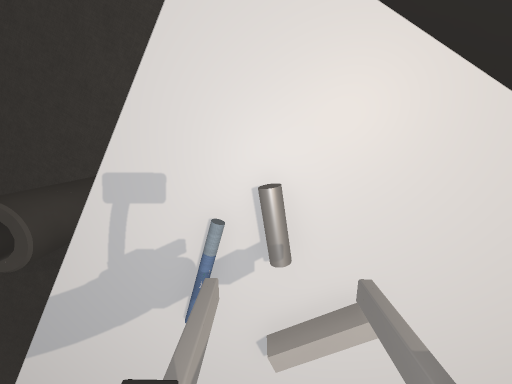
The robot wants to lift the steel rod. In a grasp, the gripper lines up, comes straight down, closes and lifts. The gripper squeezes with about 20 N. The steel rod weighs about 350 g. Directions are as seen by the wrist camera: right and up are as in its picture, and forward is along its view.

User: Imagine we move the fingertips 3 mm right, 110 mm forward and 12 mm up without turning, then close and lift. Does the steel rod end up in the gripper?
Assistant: Yes

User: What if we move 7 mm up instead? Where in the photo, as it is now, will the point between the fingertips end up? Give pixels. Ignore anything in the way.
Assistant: (287, 278)

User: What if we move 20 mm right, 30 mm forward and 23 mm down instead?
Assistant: (307, 302)

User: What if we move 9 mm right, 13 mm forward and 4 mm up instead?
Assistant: (297, 275)

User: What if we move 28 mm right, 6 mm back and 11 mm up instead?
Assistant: (335, 276)
